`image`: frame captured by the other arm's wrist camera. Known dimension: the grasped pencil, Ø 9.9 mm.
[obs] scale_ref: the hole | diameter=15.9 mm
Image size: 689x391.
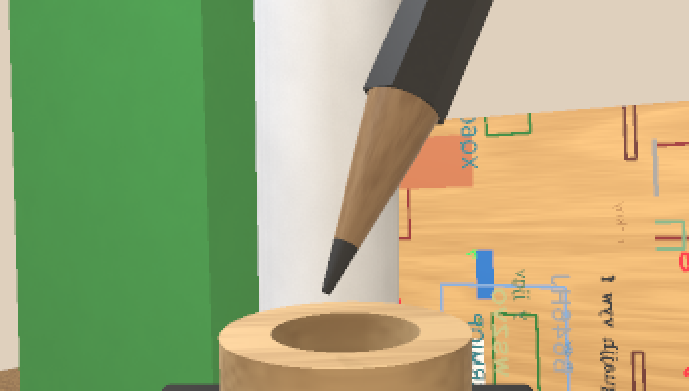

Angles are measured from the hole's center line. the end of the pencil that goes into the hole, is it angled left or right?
left
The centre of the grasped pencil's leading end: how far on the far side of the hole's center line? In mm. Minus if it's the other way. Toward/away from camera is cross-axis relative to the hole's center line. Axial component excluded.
-1.4
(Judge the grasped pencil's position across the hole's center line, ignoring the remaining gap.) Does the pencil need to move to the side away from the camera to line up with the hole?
Yes
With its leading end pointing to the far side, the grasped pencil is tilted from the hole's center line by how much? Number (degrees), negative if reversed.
-25
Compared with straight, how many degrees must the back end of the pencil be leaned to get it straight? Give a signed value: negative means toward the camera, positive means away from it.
-25°
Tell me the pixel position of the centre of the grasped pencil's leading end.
[325, 293]
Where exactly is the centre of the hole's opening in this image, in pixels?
[345, 331]
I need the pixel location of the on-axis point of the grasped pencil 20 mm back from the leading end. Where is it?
[394, 128]
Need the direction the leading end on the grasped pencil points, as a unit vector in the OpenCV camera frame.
[-0.37, 0.88, -0.29]
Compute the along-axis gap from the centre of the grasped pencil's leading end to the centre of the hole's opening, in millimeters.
4.5
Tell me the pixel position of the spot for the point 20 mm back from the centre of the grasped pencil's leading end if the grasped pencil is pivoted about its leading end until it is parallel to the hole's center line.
[321, 101]
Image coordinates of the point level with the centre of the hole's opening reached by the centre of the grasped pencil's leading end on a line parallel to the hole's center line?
[326, 334]
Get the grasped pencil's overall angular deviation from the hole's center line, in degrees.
33
